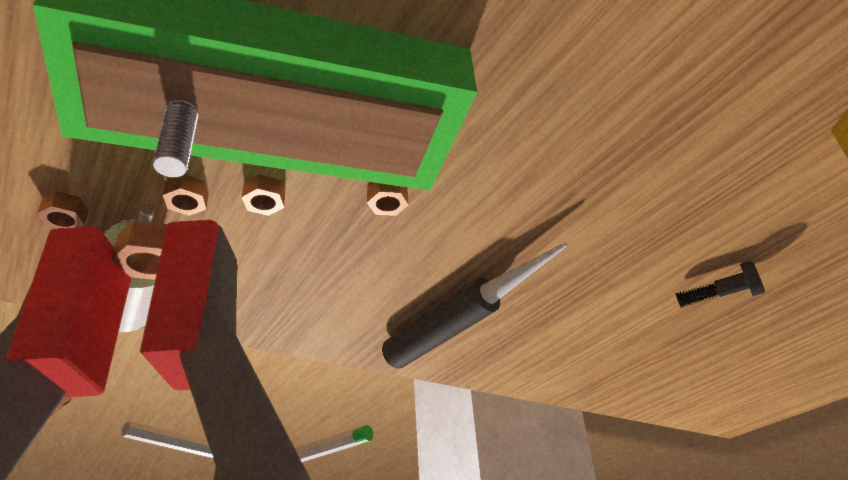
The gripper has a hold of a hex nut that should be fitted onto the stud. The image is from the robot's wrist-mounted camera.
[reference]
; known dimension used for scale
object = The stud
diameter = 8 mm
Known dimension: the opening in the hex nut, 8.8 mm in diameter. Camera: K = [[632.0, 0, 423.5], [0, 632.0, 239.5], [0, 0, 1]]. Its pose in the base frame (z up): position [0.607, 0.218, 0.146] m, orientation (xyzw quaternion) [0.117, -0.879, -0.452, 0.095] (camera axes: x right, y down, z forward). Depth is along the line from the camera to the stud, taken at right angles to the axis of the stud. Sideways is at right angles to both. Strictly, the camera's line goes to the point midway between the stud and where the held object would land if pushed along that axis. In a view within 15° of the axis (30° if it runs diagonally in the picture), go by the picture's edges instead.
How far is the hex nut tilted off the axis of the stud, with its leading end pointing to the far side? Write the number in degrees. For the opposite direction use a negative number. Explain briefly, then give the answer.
Leading end at [153, 238]
10 mm back along its center line: [144, 276]
If it were straight, that would be at [144, 276]
The difference has a component of 0.0 px to the far side
At about 2.39 px/mm, that's 0.0 / 2.39 = 0.0 mm
Its tail end leans asin(0.0 / 10) = 0° that way
Final answer: 0
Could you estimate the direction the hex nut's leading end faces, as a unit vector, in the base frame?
[0.00, 0.00, -1.00]
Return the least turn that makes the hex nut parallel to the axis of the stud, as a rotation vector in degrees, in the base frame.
[0, 0, 0]
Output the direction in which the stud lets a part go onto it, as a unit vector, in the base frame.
[0.00, 0.00, -1.00]
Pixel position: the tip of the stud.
[169, 167]
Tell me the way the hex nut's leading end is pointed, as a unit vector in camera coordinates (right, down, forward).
[-0.06, -0.82, 0.57]
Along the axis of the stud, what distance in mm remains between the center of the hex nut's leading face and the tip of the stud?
21.1 mm
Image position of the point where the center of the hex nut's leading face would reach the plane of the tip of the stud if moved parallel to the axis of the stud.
[169, 167]
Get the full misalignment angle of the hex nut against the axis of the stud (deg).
0 degrees
